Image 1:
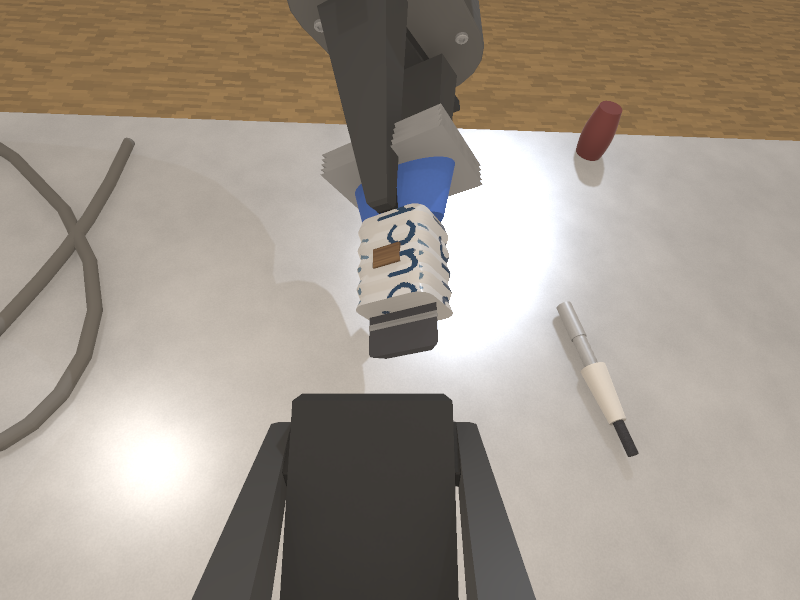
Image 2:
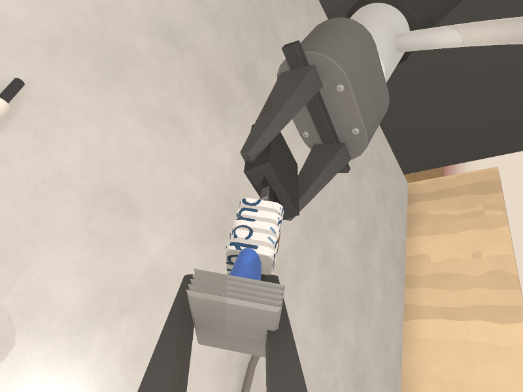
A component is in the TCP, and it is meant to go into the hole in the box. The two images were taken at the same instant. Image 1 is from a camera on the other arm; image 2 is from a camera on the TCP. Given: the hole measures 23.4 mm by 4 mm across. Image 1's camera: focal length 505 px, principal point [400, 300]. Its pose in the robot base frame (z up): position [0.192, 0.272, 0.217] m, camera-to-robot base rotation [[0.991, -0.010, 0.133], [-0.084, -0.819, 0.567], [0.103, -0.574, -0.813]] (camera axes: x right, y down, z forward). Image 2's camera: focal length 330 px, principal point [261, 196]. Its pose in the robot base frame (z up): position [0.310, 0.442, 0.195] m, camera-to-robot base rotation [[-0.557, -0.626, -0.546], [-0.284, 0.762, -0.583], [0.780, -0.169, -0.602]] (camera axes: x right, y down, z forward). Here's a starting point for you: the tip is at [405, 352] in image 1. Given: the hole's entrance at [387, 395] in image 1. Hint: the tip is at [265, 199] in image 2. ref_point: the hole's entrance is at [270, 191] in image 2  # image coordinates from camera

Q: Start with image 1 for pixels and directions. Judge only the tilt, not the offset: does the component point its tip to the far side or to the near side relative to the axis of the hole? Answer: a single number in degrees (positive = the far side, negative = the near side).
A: -8
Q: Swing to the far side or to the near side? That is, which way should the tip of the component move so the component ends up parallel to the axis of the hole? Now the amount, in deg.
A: Far side, 8°
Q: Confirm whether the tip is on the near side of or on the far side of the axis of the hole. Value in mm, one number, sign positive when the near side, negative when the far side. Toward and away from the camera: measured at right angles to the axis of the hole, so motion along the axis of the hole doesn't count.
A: -0.2
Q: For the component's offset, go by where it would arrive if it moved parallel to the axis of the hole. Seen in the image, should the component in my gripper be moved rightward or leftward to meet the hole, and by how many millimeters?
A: Leftward, 5.0 mm
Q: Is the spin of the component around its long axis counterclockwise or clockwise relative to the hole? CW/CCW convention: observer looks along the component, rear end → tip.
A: Clockwise
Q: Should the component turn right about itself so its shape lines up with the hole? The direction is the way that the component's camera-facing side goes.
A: Yes
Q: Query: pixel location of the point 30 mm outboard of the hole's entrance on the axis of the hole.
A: [388, 293]
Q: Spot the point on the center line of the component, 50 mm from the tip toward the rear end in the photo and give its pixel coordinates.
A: [403, 208]
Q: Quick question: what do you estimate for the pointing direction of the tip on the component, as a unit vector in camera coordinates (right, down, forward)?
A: [0.01, 0.91, -0.42]
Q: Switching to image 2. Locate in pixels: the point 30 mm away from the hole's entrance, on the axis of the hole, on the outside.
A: [267, 230]
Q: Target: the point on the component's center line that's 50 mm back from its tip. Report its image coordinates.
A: [245, 281]
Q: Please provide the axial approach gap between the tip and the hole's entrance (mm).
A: 12.2 mm
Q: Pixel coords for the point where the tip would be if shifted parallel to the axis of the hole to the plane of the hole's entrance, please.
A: [266, 185]
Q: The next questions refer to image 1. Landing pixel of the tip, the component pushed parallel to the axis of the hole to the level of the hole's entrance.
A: [405, 395]
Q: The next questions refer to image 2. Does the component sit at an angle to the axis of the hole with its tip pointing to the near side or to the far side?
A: Near side
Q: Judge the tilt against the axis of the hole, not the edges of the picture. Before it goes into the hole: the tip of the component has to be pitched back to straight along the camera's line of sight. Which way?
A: Away from the lens
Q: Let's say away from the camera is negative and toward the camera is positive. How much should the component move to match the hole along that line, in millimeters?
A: -4.3 mm
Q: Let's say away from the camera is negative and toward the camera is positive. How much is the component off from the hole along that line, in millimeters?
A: +4.3 mm
